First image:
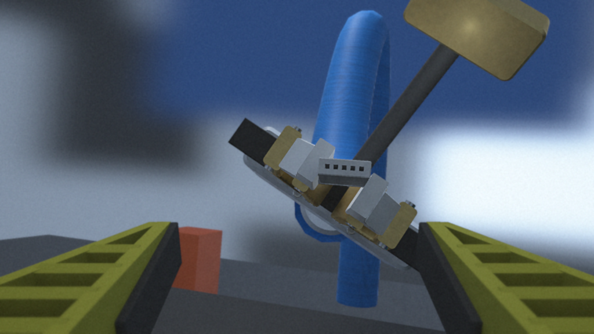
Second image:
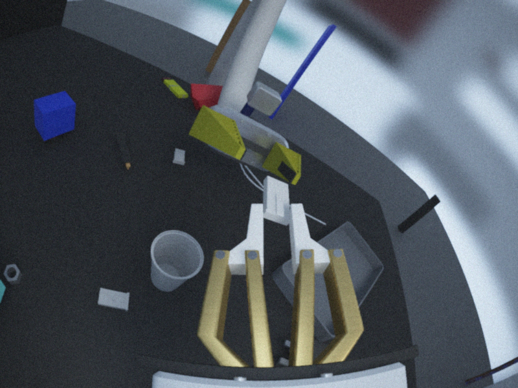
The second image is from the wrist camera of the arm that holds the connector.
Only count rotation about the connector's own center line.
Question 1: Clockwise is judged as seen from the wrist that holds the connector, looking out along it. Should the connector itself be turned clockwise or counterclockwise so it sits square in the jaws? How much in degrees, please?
29° counterclockwise
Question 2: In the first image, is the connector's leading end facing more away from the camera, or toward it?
toward
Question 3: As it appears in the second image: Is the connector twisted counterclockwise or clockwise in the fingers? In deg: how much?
29° clockwise
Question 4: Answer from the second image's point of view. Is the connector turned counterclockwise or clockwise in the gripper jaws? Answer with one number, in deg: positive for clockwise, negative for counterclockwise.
29
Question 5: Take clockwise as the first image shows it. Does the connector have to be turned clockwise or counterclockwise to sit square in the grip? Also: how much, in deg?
29° clockwise
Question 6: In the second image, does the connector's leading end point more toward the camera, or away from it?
away
